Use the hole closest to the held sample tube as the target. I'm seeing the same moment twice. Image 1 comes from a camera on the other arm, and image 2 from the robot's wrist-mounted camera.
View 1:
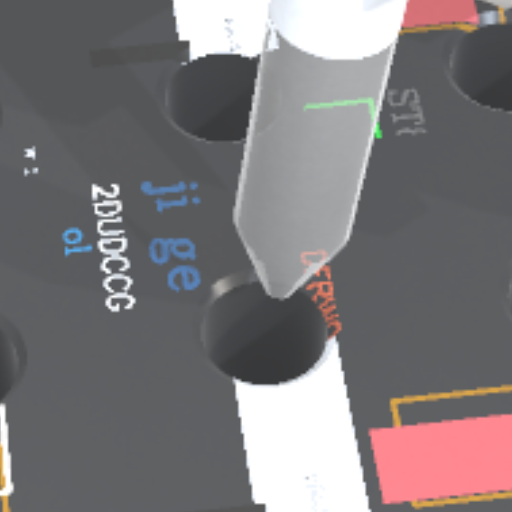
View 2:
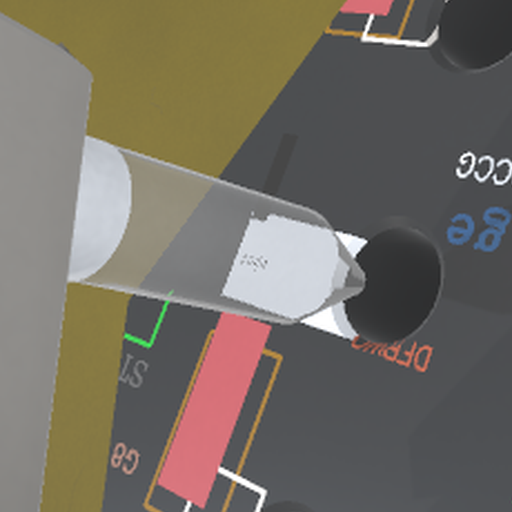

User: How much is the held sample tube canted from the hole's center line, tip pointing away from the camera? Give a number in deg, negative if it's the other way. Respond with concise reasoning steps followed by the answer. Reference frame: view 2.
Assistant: If it were straight, the held sample tube would be seen about 41° from end-on
It's seen about 38° from end-on
Its rear end leans 41 - 38 = 3° closer to the camera, so its tip points farther from the camera
Answer: +3
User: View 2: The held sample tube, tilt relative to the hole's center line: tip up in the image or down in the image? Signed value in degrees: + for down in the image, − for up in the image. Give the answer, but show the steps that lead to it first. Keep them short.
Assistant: Tip at (354, 281)
20 mm back along its center line: (194, 239)
If it were straight, that would be at (194, 206)
The difference has a component of 29.2 px down in the image
At about 13.52 px/mm, that's 29.2 / 13.52 = 2.2 mm
Its rear end leans asin(2.2 / 20) = 6° that way, so its tip points up in the image
Answer: -6
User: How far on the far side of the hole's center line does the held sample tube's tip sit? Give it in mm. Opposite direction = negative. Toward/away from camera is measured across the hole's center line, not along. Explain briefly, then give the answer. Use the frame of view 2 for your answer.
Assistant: View 2: tip at (354, 281), hole at (385, 281)
View 1: tip at (278, 287), hole at (264, 326)
Let g be the gap along the axis, d the offset away from view 2's camera, and s the offset downward in view 2
s ≈ 1.1 mm
In view 2 it looks 2.4 mm out along the axis: 0.64 g + 0.77 d - 0.01 s = 2.4
In view 1 it looks 3.3 mm out along the axis: 0.57 g - 0.82 d + 0.04 s = 3.3
Solving: g = 4.7 mm, d = -0.7 mm
Answer: -0.7
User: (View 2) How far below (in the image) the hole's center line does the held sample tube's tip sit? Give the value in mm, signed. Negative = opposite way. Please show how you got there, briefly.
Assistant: Tip at (354, 281), hole at (385, 281)
Gap along the axis ≈ 4.7 mm
Pushed straight in, it lands at (385, 295)
Its miss has a component of 12.4 px down in the image
Scale that way ≈ 11.18 px/mm
Offset = 12.4 / 11.18 = 1.1 mm
Answer: +1.1
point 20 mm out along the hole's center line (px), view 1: (269, 179)
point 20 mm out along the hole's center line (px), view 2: (236, 210)
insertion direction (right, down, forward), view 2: [0.61, 0.37, 0.70]
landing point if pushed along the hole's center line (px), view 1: (277, 319)
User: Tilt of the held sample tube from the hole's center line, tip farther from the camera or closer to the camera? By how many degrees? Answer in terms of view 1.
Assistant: closer, 5°
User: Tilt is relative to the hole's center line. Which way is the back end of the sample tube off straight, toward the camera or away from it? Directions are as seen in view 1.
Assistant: Away from the camera, by 5°.
